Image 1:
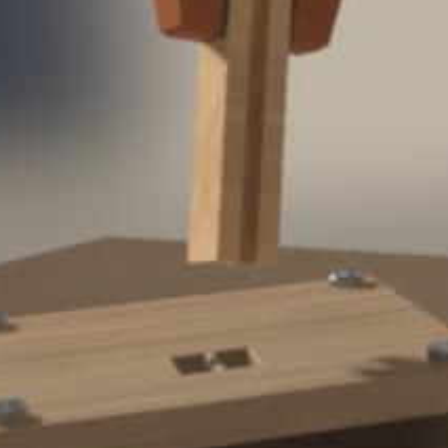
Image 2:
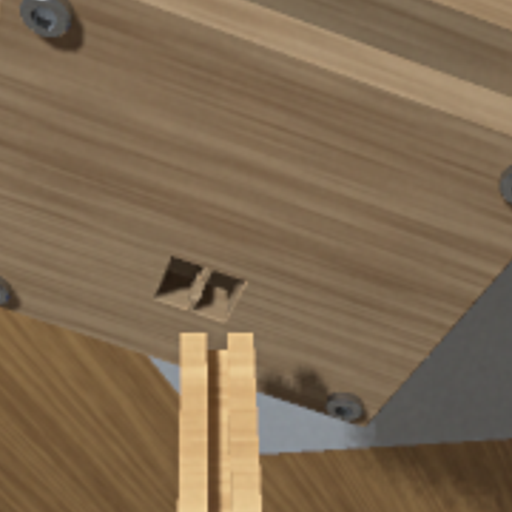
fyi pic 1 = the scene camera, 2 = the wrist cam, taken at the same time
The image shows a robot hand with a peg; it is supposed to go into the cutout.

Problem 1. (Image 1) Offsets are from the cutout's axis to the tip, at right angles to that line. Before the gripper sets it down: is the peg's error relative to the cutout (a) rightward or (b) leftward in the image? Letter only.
a
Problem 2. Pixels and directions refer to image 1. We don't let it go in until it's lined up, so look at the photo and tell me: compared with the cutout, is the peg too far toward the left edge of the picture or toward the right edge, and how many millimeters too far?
Toward the right edge, 3.2 mm
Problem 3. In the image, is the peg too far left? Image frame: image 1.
No
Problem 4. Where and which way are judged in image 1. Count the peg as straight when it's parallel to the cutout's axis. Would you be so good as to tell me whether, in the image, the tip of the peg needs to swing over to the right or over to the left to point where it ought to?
It needs to swing 8° over to the right.
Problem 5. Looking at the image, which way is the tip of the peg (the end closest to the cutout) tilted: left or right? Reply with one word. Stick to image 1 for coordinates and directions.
left
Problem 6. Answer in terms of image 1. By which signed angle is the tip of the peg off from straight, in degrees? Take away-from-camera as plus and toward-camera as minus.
-12°
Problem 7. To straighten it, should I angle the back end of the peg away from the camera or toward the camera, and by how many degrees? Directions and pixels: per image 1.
Toward the camera, 12 degrees
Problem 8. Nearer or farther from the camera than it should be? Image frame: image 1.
farther
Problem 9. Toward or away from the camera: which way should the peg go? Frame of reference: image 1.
Toward the camera
